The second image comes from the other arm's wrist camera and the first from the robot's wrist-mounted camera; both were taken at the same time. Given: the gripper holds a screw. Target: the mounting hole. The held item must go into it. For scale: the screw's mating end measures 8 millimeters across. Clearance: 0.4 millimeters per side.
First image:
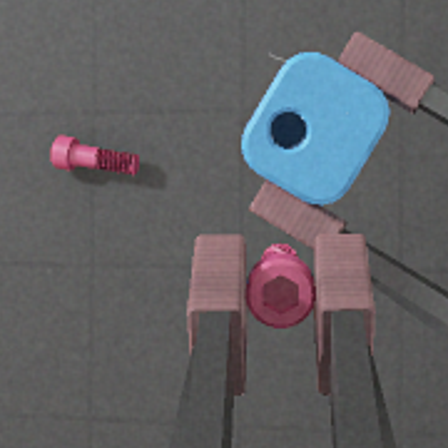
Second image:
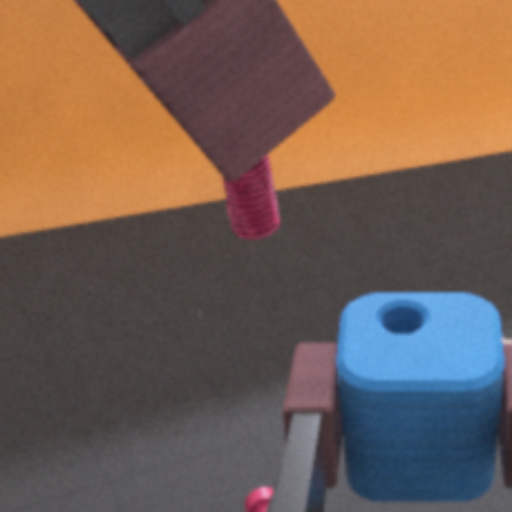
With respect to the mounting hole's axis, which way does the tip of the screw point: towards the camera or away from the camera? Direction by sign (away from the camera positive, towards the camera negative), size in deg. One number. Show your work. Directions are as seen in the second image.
If it were straight, the screw would be seen about 56° from end-on
It's seen about 56° from end-on
Its tail end leans 56 - 56 = 0°
Answer: 0
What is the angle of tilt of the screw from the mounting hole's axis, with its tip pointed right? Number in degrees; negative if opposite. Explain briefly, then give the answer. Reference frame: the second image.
Tip at [256, 226]
10 mm back along its center line: [246, 173]
If it were straight, that would be at [248, 173]
The difference has a component of 1.8 px left
At about 6.46 px/mm, that's 1.8 / 6.46 = 0.3 mm
Its tail end leans asin(0.3 / 10) = 2° that way, so its tip points right
Answer: 2
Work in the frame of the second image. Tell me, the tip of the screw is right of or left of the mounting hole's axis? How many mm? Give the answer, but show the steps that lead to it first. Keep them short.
Tip at [256, 226], mounting hole at [402, 316]
Gap along the axis ≈ 29.4 mm
Pushed straight in, it lands at [274, 357]
Its miss has a component of 130.7 px left
Scale that way ≈ 5.29 px/mm
Offset = 130.7 / 5.29 = 24.7 mm
Answer: 24.7 mm left
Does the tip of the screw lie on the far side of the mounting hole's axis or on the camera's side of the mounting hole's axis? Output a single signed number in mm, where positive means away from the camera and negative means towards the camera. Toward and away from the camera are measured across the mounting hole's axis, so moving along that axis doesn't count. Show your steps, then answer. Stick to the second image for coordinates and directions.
Tip at [256, 226], mounting hole at [402, 316]
Gap along the axis ≈ 29.4 mm
Pushed straight in, it lands at [274, 357]
Its miss has a component of 31.0 px towards the camera
Scale that way ≈ 3.47 px/mm
Offset = 31.0 / 3.47 = 8.9 mm
Answer: -8.9
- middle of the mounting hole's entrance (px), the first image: [288, 130]
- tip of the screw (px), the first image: [280, 262]
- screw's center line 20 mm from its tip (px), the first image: [280, 281]
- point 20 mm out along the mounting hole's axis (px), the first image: [289, 132]
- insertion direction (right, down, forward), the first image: [0.03, -0.11, 0.99]
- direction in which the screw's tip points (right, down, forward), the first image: [0.03, -0.14, 0.99]
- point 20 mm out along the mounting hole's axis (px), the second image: [401, 232]
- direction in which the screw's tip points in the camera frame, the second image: [0.03, 0.75, 0.66]
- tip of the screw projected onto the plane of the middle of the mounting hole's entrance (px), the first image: [279, 243]
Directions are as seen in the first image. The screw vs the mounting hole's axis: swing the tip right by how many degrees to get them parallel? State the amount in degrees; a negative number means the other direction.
0
